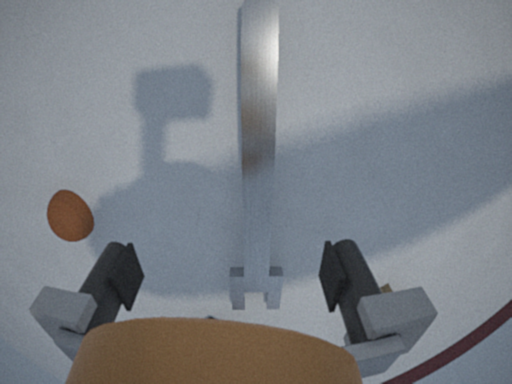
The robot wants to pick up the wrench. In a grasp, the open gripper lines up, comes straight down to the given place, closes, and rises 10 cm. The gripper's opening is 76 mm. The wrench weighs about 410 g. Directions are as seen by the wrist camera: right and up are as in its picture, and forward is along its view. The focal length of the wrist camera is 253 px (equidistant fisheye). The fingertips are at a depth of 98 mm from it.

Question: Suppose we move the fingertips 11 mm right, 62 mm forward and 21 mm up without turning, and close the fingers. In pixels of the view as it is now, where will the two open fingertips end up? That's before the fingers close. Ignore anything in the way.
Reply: (196, 204) and (314, 202)

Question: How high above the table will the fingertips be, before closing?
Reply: 6 mm

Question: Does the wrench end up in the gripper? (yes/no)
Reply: yes
